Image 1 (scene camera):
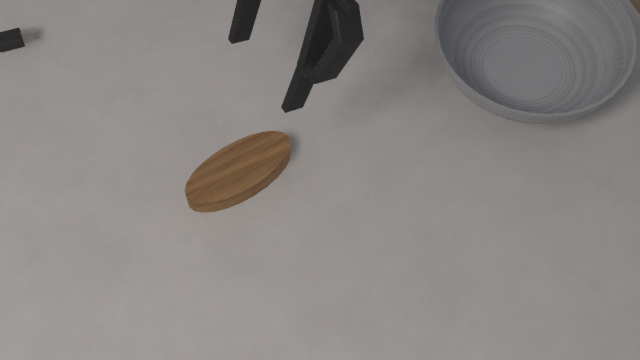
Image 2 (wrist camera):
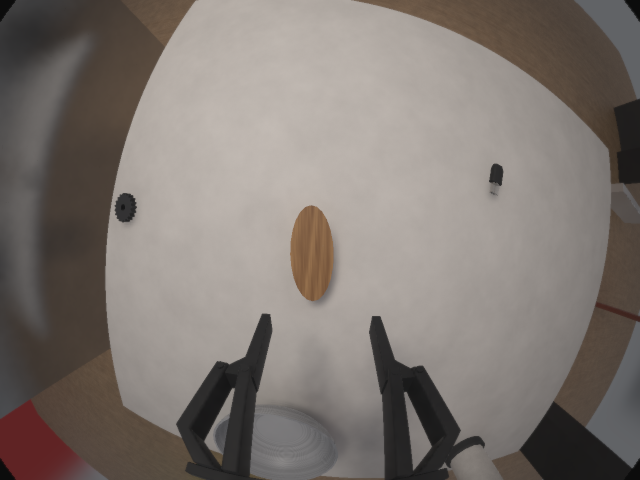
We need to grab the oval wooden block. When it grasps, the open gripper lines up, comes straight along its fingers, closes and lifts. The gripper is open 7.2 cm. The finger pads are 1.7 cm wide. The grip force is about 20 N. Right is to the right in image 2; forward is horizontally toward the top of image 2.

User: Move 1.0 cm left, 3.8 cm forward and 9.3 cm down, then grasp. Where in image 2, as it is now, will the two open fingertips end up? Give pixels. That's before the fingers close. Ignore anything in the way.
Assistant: (278, 254) and (345, 256)

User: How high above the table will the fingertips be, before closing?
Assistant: 1.7 cm

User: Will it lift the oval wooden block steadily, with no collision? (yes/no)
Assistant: yes

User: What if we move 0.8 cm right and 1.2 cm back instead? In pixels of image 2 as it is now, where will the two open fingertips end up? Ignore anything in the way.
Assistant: (283, 337) and (380, 338)

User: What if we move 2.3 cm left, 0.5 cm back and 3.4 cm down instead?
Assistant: (254, 311) and (336, 314)

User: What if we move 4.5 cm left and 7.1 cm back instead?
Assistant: (228, 390) and (310, 398)

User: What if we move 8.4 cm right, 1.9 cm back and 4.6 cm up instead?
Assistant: (401, 379) and (494, 362)
